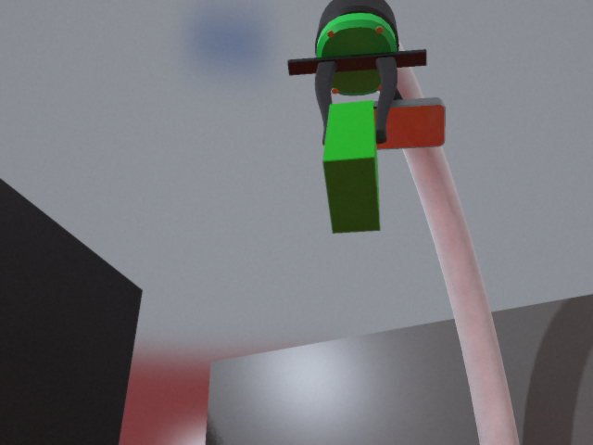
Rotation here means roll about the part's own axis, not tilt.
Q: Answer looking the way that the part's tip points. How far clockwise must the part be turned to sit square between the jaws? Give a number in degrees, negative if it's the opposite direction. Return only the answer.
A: -2
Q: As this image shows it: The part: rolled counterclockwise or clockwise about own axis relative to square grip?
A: Counterclockwise
